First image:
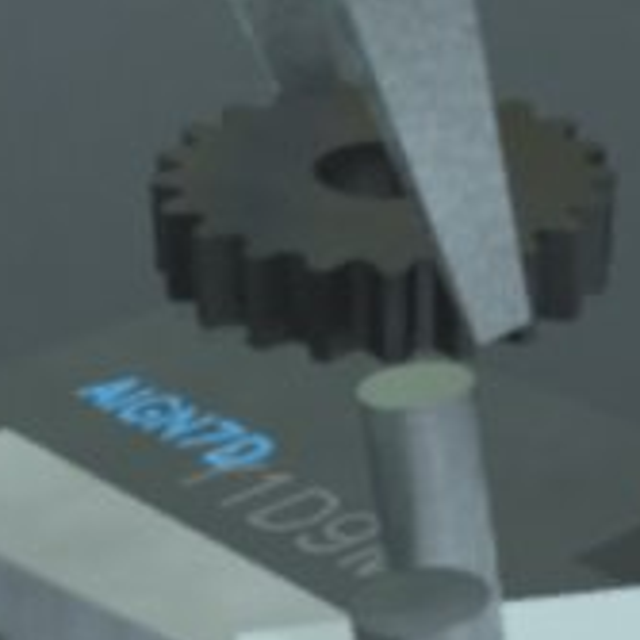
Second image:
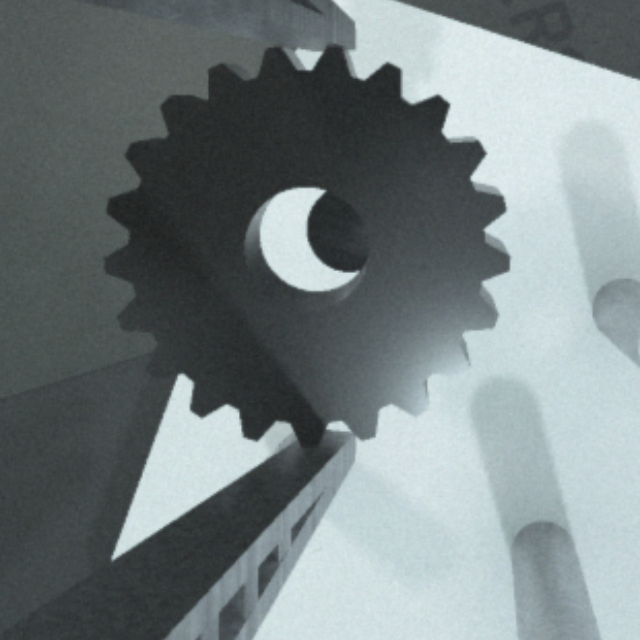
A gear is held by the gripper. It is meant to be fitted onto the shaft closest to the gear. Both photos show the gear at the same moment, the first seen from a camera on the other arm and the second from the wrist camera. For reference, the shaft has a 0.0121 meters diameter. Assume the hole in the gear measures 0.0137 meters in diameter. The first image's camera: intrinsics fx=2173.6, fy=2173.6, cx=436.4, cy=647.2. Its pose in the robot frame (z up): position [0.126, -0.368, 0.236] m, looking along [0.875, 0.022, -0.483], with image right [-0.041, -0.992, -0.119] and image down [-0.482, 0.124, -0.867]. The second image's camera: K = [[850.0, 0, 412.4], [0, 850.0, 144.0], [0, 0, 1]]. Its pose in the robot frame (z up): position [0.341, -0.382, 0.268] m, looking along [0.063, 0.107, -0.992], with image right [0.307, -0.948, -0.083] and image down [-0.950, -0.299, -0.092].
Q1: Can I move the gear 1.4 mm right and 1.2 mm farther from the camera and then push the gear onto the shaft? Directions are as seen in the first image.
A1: No. Swing the gear's tail end 6.9 deg left and 7.4 deg farther from the camera, pivoting on its leading end. Then make that move, and guide it straight on.
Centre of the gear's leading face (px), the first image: (384, 257)
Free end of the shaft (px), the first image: (415, 385)
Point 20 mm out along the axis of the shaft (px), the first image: (390, 196)
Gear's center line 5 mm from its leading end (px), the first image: (383, 210)
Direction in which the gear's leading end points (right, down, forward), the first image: [-0.01, 0.81, 0.59]
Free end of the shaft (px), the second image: (349, 228)
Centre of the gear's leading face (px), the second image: (316, 235)
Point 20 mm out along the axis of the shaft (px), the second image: (322, 229)
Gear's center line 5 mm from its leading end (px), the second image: (311, 242)
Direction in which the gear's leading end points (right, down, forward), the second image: [0.00, -0.06, 1.00]
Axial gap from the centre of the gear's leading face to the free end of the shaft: 14.4 mm
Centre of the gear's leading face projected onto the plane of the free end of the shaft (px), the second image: (337, 233)
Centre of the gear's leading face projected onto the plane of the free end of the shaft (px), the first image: (402, 391)
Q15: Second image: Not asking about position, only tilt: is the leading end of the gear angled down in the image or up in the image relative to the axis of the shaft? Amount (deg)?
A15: Up, 9.0 deg
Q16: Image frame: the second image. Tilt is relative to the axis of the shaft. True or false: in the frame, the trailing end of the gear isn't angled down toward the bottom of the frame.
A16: False
